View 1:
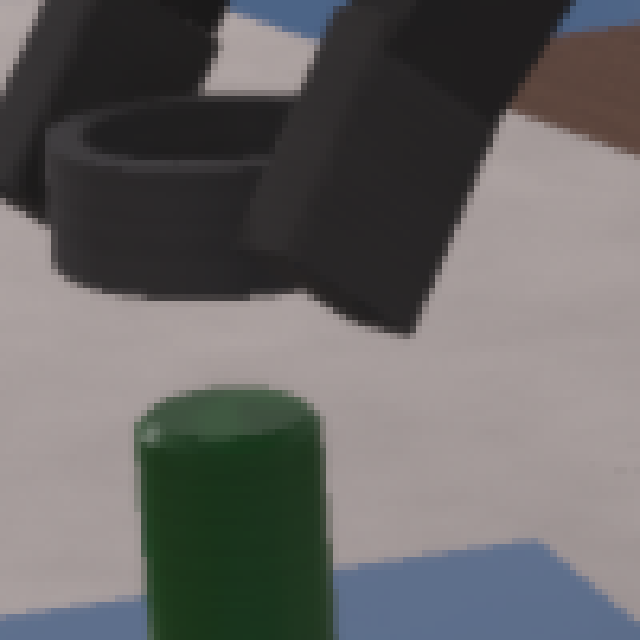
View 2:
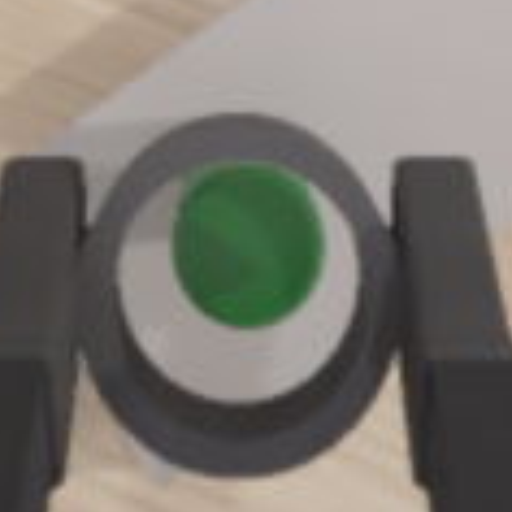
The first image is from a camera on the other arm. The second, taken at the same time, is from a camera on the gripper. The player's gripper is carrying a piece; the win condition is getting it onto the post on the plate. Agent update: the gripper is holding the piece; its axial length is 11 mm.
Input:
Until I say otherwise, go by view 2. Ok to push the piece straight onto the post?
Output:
Yes. It's lined up and straight, so guide it straight on.
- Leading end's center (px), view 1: (220, 255)
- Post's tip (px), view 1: (227, 411)
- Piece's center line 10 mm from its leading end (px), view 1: (212, 137)
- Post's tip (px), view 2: (248, 248)
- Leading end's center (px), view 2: (238, 270)
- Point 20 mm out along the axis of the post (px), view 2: (251, 292)
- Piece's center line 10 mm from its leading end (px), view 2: (238, 295)
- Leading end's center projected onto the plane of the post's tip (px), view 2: (237, 242)
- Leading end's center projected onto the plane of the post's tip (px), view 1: (231, 415)
